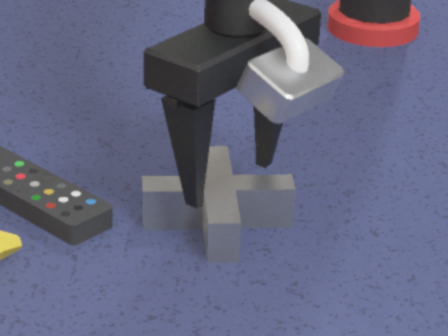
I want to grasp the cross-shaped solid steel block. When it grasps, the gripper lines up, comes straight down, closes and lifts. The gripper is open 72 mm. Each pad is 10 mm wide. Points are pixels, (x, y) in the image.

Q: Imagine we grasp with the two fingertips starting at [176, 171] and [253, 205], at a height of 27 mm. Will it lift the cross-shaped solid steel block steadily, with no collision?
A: Yes.
